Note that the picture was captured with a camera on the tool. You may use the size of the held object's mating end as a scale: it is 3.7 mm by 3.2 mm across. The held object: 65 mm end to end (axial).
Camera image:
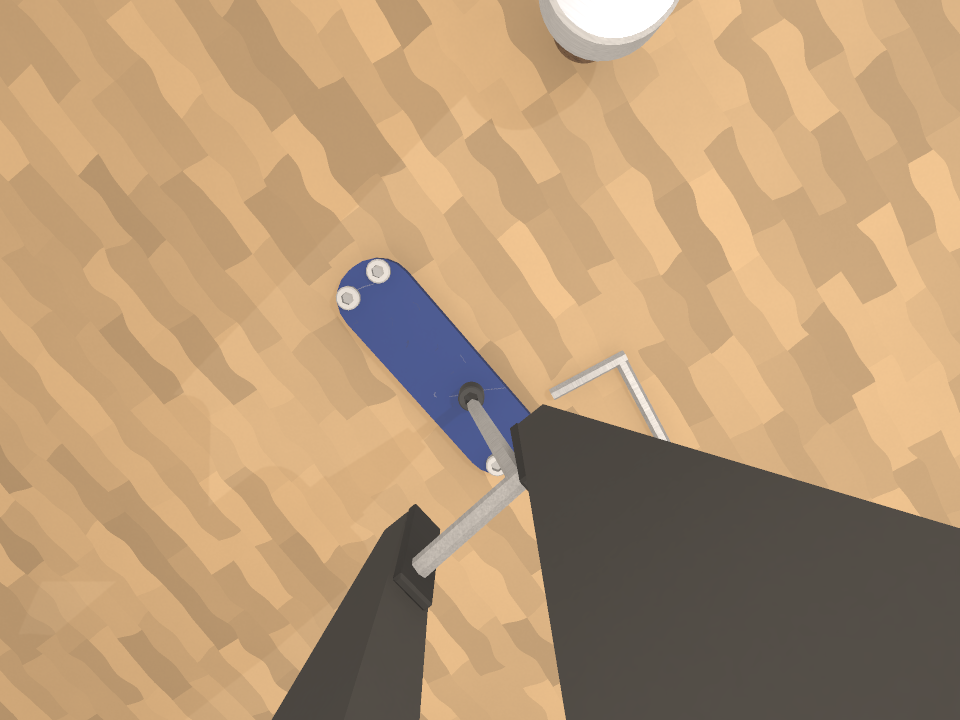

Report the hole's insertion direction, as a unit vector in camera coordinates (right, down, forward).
[0.02, -0.22, 0.98]
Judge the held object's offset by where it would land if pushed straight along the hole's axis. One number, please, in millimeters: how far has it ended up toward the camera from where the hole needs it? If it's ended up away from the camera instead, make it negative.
-1 mm
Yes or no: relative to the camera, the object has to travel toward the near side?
Yes
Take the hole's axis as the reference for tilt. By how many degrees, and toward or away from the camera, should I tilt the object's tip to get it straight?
6 degrees, toward the camera.
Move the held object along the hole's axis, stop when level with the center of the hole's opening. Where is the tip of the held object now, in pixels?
[473, 402]
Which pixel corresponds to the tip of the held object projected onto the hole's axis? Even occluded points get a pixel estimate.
[470, 402]
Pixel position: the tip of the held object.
[473, 405]
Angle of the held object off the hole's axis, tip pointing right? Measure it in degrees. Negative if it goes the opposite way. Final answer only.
-8
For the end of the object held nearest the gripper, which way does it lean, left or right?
right
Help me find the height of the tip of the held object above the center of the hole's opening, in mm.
3
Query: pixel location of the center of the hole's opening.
[471, 399]
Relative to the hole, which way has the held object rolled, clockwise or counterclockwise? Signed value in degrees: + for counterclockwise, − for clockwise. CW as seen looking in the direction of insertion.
0
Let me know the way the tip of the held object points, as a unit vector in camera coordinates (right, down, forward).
[-0.12, -0.11, 0.99]
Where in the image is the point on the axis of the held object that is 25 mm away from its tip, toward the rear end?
[486, 426]
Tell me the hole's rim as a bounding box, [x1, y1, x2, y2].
[464, 392, 478, 406]
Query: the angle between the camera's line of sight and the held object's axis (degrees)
13
